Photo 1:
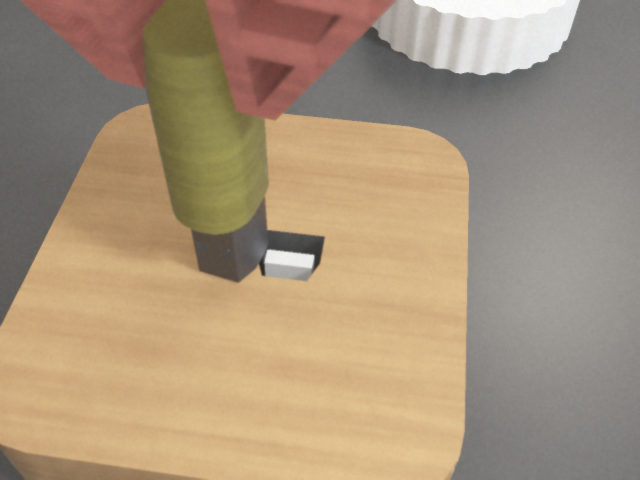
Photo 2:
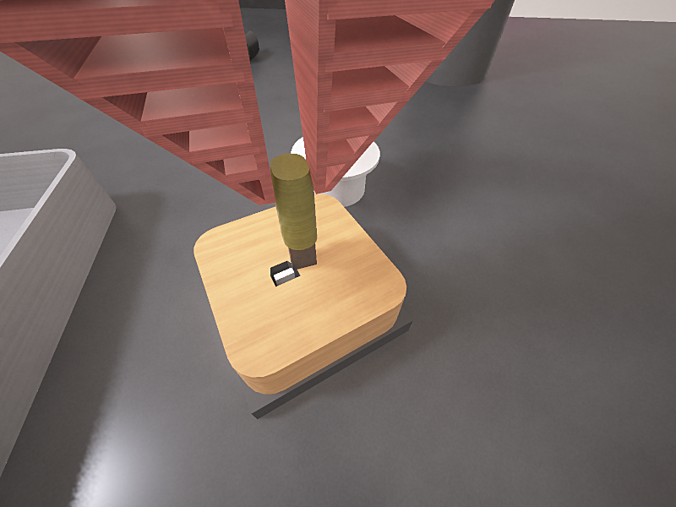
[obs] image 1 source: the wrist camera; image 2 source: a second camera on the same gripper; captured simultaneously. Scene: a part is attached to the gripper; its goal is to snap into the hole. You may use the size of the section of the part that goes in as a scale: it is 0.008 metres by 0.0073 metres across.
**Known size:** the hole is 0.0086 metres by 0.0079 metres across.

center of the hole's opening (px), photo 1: (289,255)
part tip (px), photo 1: (230,257)
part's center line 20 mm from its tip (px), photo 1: (214,147)
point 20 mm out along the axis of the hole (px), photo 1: (285,145)
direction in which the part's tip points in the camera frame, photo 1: [-0.01, 0.64, 0.77]
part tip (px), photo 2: (302,259)
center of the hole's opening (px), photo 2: (283,272)
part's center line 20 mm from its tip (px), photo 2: (296,215)
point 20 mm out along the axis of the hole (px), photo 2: (273,229)
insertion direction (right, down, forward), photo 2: [-0.01, 0.64, 0.77]
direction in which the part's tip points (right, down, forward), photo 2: [-0.01, 0.64, 0.77]
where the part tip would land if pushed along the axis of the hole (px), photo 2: (302,259)
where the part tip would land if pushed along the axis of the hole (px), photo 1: (230,258)

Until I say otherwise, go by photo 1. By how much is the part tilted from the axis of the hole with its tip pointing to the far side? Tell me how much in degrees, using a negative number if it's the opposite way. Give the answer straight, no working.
0.0

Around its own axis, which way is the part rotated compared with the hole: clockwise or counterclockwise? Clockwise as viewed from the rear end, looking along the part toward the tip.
clockwise
